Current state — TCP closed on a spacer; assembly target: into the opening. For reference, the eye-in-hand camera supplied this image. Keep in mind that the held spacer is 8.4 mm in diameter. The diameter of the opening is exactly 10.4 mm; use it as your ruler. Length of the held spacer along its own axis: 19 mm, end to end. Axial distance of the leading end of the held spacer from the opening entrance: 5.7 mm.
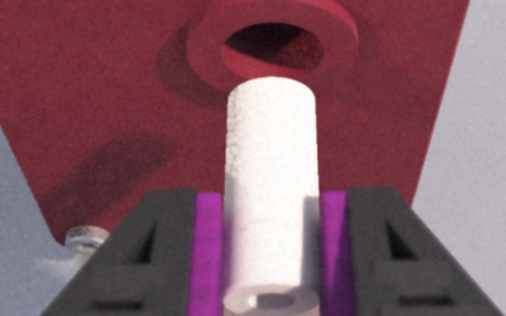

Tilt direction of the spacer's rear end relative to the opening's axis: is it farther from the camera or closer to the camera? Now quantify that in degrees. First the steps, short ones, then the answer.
Tip at [271, 101]
10 mm back along its center line: [271, 197]
If it were straight, that would be at [271, 197]
The difference has a component of 0.0 px closer to the camera
At about 5.1 px/mm, that's 0.0 / 5.1 = 0.0 mm
Its rear end leans asin(0.0 / 10) = 0° that way
So: 0 deg
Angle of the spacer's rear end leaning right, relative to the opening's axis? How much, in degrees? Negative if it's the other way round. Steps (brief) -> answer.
Tip at [271, 101]
10 mm back along its center line: [271, 197]
If it were straight, that would be at [271, 197]
The difference has a component of 0.0 px left
At about 11.2 px/mm, that's 0.0 / 11.2 = 0.0 mm
Its rear end leans asin(0.0 / 10) = 0° that way
So: 0
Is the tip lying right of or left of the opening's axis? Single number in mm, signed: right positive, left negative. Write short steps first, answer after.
Tip at [271, 101], opening at [272, 53]
Gap along the axis ≈ 5.7 mm
Pushed straight in, it lands at [271, 54]
Its miss has a component of 1.3 px left
Scale that way ≈ 9.86 px/mm
Offset = 1.3 / 9.86 = 0.1 mm
So: -0.1
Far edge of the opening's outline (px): [272, 82]
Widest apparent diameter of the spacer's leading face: 86 px
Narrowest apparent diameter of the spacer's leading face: 47 px
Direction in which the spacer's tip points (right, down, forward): [-0.03, -0.76, 0.65]
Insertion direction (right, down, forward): [-0.03, -0.76, 0.65]
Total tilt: 0 deg
